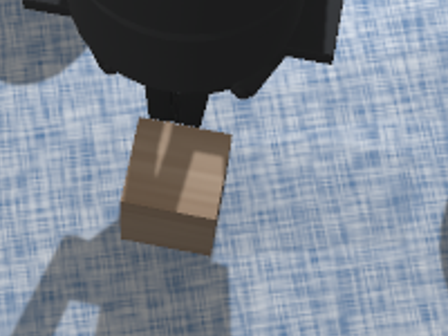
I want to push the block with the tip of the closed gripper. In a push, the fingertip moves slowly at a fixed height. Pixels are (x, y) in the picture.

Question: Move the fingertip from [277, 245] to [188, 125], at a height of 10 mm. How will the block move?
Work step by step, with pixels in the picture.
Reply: In the picture, it goes mostly up.
The center of mass is at [175, 187]. Projected to the push's height, it's at [174, 195].
The push's line passes right of the center of mass.
Pushing up, right of the center of mass, turns it counterclockwise.
Answer: It slides, and turns counterclockwise by about 40° (seen from above).
